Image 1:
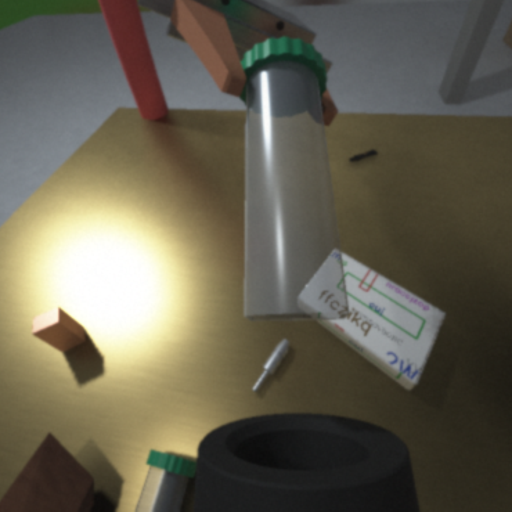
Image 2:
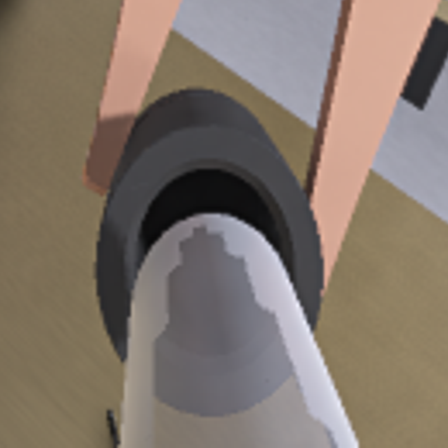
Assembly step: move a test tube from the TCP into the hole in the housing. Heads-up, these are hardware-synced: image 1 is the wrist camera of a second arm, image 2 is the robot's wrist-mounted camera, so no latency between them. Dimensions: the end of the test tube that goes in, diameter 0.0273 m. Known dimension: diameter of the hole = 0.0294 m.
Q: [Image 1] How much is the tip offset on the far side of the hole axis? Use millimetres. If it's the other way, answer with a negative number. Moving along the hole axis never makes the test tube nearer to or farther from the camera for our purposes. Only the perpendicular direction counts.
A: 1
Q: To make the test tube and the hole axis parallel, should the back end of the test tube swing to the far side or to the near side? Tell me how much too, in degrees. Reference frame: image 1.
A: 0 degrees
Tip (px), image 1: [296, 319]
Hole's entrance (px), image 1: [299, 438]
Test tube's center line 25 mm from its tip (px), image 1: [290, 227]
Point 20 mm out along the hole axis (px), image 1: [294, 337]
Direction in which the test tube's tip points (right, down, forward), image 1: [0.02, 0.89, -0.45]
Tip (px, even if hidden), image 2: [212, 314]
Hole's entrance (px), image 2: [209, 261]
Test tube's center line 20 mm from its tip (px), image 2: [222, 374]
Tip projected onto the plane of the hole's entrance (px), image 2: [204, 262]
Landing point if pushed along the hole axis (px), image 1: [303, 437]
